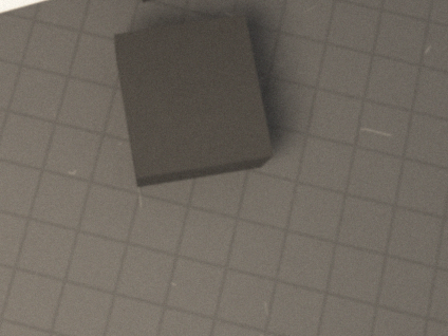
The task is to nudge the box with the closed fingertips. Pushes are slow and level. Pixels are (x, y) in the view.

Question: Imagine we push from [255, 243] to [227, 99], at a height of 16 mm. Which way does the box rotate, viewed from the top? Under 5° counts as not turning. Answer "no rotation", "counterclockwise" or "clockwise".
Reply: counterclockwise
